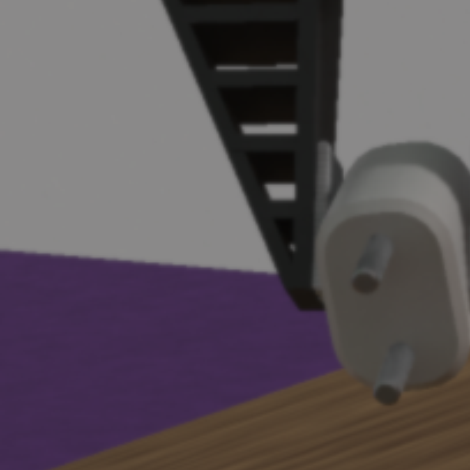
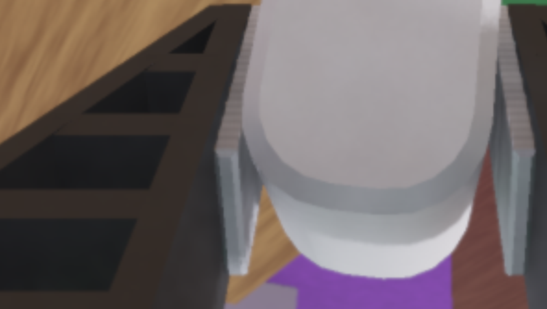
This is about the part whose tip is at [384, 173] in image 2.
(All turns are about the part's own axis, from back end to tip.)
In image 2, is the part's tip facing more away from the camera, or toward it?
Away
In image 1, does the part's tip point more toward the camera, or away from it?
Toward
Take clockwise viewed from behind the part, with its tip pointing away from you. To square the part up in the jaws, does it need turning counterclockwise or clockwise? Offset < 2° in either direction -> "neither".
Counterclockwise
